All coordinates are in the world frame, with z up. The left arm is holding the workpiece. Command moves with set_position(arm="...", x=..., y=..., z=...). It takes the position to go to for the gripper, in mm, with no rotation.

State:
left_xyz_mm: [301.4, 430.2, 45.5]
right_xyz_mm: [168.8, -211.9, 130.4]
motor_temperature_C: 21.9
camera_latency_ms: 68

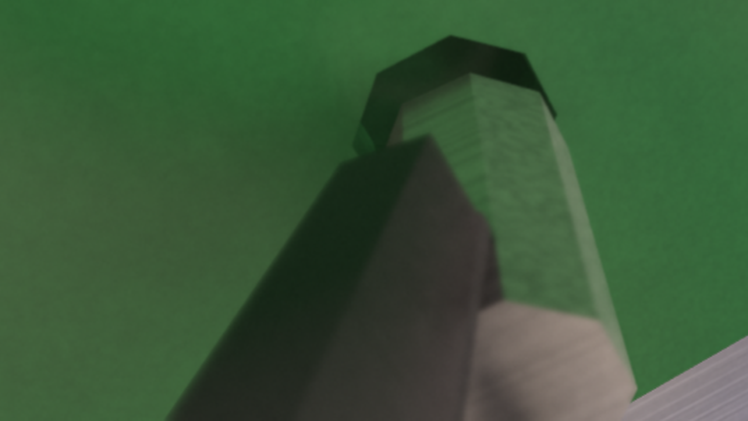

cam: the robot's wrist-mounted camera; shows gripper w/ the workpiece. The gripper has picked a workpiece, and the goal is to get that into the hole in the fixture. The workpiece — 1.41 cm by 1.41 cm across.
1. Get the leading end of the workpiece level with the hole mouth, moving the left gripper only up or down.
set_position(arm="left", x=301.4, y=430.2, z=42.8)
